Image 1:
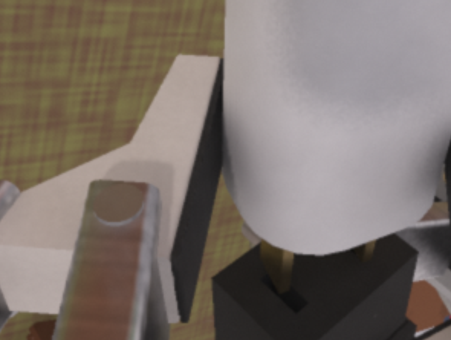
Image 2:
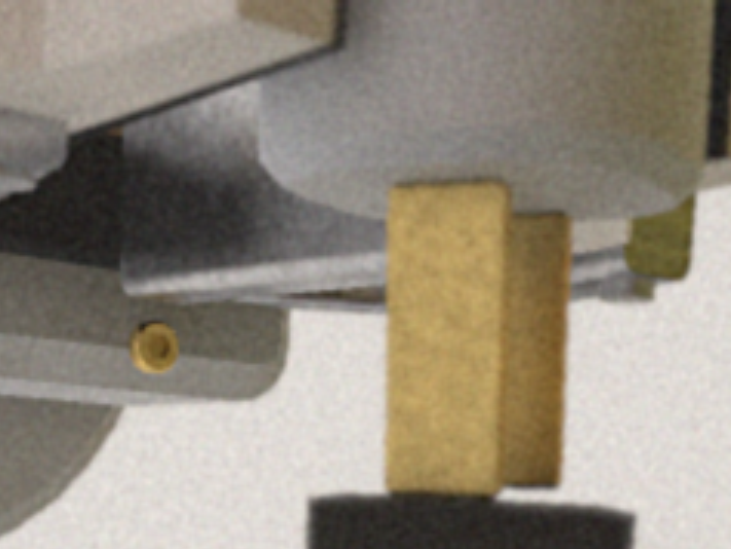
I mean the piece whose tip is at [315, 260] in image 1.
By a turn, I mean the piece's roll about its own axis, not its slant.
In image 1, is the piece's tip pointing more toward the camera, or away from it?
away
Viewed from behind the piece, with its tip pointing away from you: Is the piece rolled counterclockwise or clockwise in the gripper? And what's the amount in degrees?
31° counterclockwise
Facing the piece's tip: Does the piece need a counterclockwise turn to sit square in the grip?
yes
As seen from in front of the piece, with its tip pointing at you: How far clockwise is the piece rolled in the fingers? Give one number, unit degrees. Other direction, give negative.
31
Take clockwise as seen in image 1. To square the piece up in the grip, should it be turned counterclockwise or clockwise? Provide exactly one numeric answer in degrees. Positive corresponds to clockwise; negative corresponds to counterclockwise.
31
